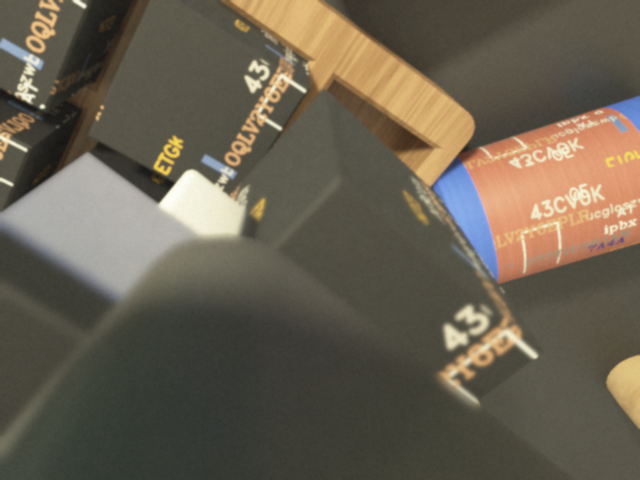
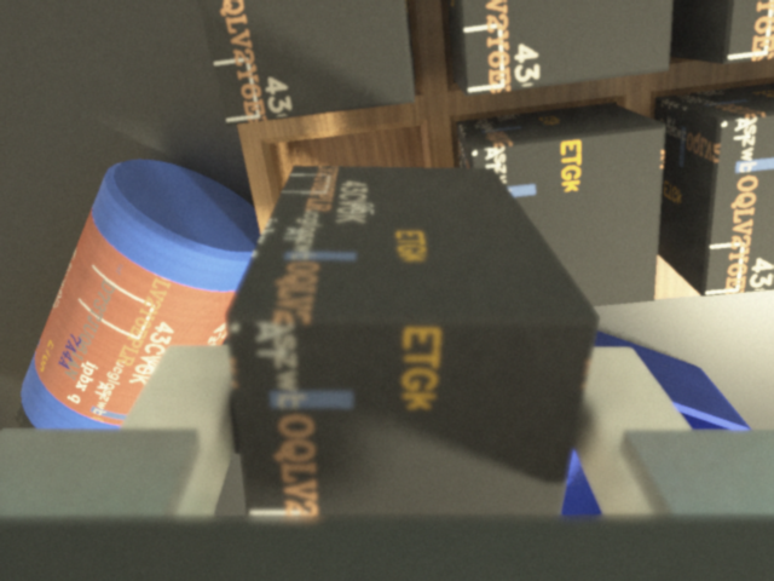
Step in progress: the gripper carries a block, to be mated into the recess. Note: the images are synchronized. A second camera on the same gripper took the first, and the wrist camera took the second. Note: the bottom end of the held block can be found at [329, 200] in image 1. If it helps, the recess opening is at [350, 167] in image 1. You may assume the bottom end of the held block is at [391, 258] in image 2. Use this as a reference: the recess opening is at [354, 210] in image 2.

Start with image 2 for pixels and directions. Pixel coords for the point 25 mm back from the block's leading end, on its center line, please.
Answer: [395, 304]
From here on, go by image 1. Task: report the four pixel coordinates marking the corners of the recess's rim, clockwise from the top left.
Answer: [334, 80], [436, 150], [362, 240], [265, 184]
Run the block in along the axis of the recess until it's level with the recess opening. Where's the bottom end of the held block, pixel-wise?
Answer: [321, 148]
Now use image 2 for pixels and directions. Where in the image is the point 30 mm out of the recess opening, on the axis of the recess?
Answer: [344, 241]
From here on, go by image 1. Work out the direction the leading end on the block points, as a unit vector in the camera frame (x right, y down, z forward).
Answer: [-0.02, -0.44, 0.90]
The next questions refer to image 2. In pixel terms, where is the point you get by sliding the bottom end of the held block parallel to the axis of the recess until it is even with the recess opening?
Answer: [396, 206]
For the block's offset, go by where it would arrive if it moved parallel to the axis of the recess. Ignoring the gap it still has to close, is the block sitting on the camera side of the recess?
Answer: Yes
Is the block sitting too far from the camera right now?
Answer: No
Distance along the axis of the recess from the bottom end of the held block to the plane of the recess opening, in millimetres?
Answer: 45.9 mm
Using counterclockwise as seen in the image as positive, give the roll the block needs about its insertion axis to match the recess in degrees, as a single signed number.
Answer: 8.3
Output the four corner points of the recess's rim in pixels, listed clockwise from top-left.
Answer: [267, 144], [420, 126], [435, 271], [295, 285]
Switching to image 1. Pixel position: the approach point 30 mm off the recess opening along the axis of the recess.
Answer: [359, 201]
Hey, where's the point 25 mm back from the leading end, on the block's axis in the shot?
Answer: [333, 237]
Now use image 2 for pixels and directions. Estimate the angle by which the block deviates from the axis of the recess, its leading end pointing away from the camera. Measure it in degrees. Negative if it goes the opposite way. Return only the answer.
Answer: -1.1
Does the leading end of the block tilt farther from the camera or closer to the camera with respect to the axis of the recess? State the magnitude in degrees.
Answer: 1.1° closer
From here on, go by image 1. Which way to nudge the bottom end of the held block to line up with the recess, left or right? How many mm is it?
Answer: 9.2 mm right
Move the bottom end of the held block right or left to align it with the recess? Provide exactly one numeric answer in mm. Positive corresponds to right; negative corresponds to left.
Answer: 9.2
